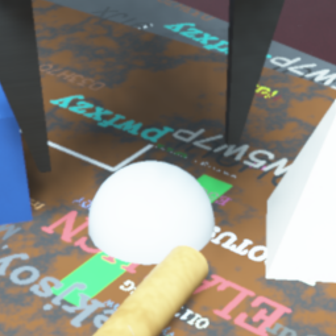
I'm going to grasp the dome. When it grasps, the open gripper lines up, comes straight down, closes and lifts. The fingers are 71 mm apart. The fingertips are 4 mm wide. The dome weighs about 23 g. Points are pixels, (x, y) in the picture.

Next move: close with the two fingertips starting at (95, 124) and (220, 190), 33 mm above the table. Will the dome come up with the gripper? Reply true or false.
false
